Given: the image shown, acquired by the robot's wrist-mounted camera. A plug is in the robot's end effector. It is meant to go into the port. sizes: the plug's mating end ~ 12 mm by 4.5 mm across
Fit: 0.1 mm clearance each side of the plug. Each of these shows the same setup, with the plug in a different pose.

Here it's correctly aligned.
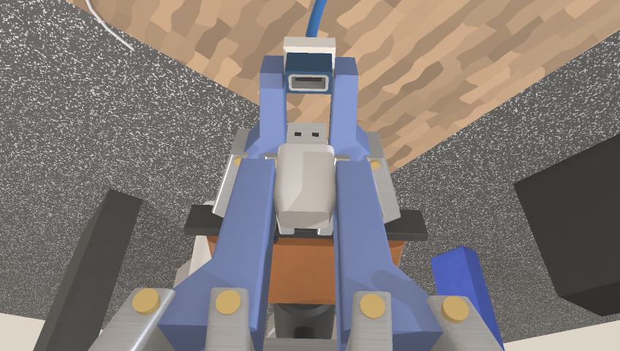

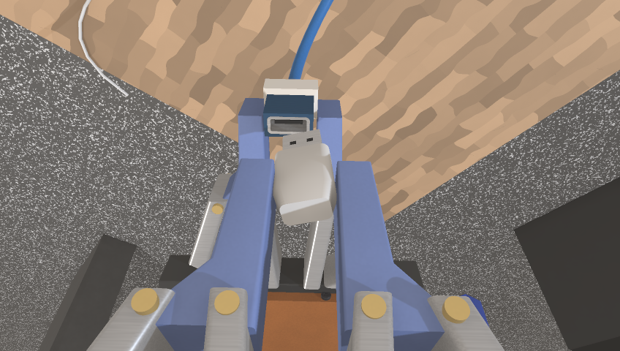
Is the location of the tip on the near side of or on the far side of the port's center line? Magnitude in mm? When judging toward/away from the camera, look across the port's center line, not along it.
0.7 mm to the near side
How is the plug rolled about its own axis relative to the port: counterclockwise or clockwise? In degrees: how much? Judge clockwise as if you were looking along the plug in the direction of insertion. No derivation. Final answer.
12° counterclockwise
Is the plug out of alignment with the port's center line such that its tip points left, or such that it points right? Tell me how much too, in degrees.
3° left
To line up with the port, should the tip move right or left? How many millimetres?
4.9 mm left
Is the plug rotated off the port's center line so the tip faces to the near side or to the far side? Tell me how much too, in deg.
4° to the far side
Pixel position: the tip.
(302, 138)
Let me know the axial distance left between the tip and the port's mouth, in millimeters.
7.7

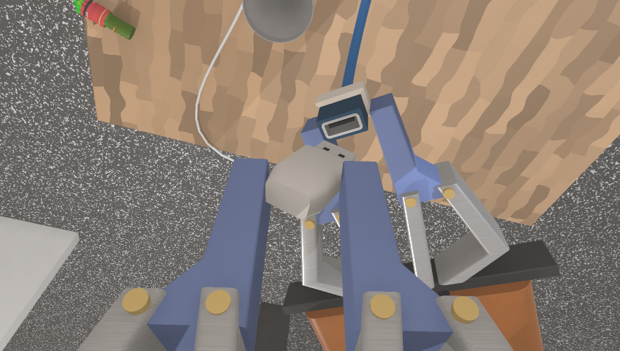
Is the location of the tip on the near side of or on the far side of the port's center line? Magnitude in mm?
0.0 mm
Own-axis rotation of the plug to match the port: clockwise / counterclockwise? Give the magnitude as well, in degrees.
35° counterclockwise
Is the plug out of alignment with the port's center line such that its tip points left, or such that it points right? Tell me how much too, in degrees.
19° right
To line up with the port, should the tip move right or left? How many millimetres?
0.1 mm right
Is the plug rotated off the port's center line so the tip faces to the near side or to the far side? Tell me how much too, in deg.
9° to the far side
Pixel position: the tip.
(338, 152)
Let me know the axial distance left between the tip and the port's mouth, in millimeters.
18.8

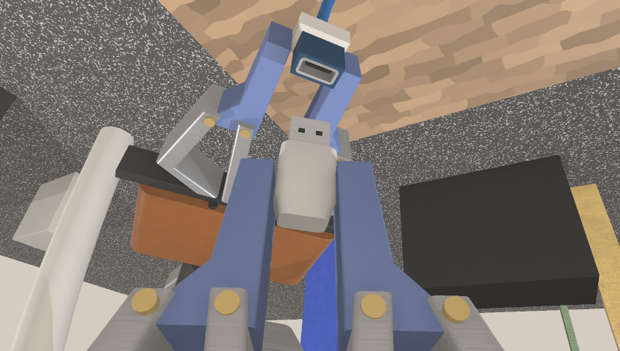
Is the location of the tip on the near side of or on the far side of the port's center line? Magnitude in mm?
1.5 mm to the far side
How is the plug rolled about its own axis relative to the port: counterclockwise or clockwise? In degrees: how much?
12° counterclockwise
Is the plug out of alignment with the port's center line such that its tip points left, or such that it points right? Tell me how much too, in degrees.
0°
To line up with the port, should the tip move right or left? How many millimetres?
1.2 mm right
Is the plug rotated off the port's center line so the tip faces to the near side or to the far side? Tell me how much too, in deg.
0°
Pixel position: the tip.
(309, 123)
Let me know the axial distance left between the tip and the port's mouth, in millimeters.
24.5

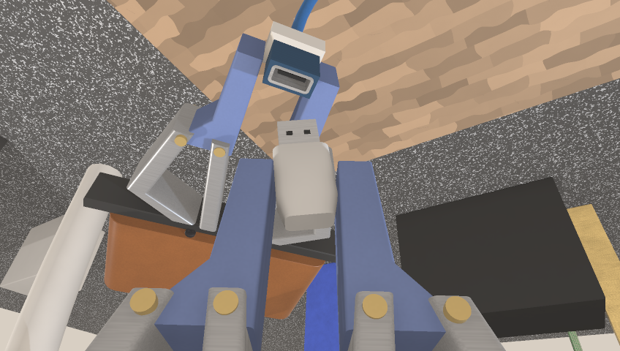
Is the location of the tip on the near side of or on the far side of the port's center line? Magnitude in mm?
6.2 mm to the far side
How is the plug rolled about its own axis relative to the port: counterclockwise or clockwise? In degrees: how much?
21° counterclockwise
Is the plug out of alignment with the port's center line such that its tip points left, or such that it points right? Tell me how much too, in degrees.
8° left
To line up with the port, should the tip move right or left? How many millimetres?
2.9 mm left
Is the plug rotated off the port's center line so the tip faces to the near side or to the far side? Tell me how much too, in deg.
3° to the near side
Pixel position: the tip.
(296, 124)
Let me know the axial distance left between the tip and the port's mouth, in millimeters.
15.1

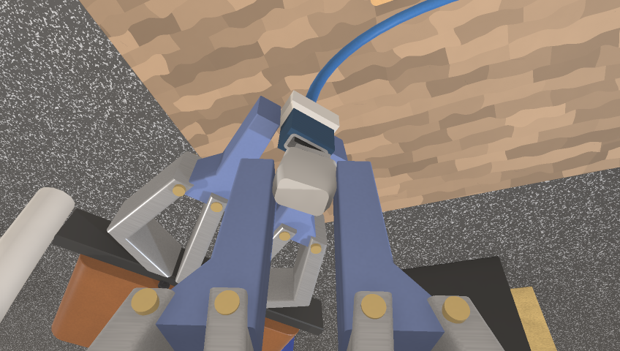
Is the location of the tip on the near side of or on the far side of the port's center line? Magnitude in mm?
0.9 mm to the far side
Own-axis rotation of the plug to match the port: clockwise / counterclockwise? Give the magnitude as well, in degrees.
15° clockwise
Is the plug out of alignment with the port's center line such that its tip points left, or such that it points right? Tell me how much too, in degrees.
4° right
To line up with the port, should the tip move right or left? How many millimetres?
1.9 mm left
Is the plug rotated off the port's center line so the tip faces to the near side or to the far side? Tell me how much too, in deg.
19° to the far side
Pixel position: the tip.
(311, 154)
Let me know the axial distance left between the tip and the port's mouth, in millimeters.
1.8

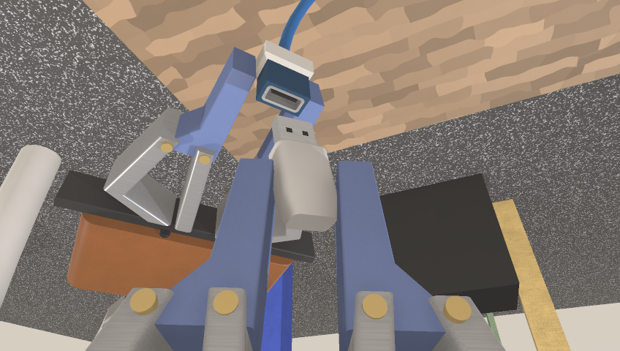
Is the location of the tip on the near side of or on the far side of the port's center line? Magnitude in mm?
4.6 mm to the near side
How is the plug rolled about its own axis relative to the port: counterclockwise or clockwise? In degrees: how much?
4° counterclockwise
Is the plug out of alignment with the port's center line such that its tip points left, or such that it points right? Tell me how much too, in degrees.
7° left
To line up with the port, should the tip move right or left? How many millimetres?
2.6 mm left
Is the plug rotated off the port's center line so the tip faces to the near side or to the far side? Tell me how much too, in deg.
4° to the near side
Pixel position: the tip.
(291, 123)
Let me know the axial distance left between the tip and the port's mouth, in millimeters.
17.8

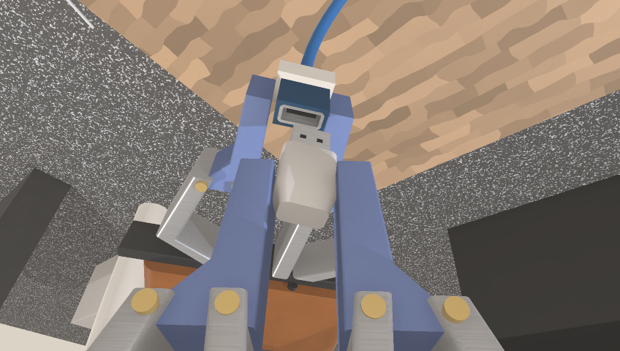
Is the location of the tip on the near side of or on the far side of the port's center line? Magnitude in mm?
3.8 mm to the far side
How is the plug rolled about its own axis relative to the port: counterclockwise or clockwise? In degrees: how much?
2° clockwise
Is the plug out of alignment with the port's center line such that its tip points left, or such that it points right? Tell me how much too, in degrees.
2° right
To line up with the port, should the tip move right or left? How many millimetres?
3.5 mm left
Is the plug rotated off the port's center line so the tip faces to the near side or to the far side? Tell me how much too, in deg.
3° to the far side
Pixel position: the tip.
(310, 133)
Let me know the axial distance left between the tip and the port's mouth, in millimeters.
3.1
